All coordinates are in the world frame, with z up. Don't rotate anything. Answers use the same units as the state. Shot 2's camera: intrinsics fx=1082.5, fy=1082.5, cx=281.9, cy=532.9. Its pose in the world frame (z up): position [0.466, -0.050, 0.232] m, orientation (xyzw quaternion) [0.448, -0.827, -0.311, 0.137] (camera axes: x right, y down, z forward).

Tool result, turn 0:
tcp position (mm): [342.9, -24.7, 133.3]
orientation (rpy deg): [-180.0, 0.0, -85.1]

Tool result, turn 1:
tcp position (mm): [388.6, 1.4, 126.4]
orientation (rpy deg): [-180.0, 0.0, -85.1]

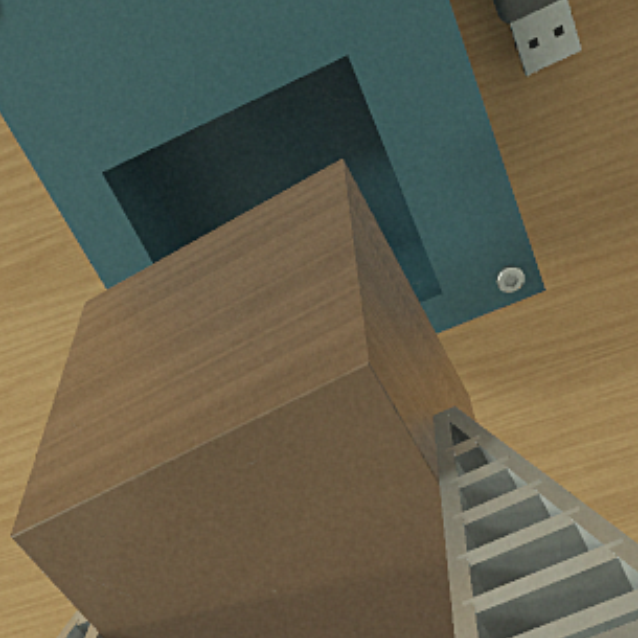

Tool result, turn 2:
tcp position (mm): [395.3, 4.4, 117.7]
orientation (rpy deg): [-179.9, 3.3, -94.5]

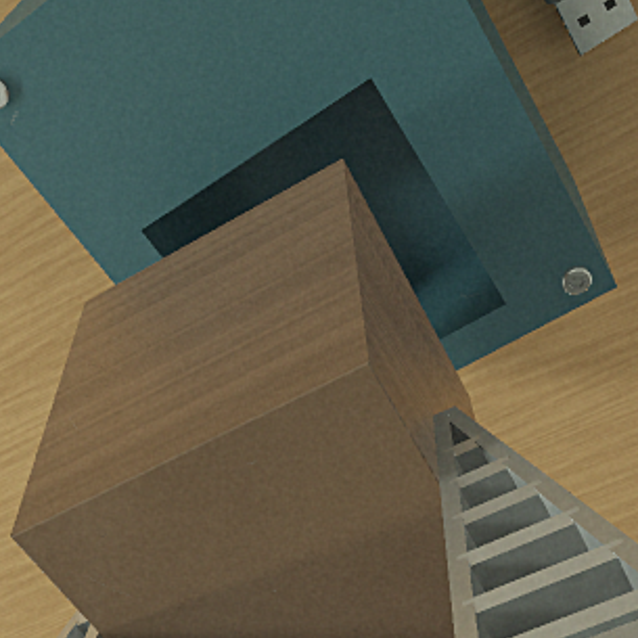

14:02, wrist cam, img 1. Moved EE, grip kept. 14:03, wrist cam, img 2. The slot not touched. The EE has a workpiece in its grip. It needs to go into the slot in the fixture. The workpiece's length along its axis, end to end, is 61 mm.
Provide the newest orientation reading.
[-179.9, 3.3, -94.5]
